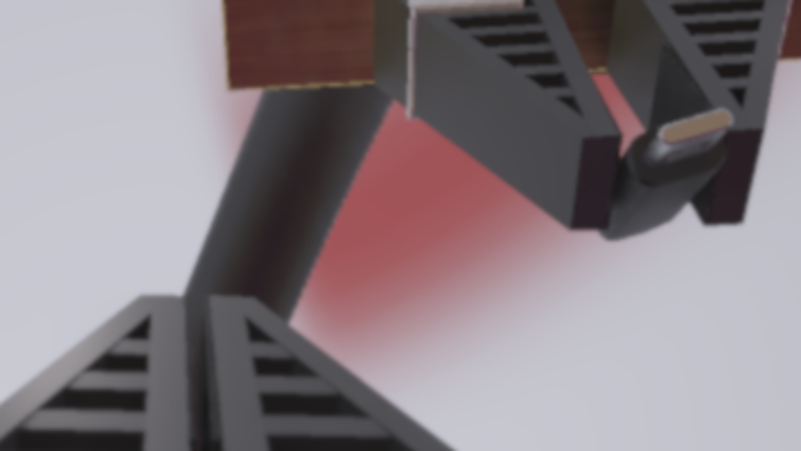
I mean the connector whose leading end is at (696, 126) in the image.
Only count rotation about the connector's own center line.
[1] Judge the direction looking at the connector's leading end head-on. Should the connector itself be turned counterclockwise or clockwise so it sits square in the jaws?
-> clockwise

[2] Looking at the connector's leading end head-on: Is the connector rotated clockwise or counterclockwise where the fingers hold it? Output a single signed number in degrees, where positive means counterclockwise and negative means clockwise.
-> 15.3
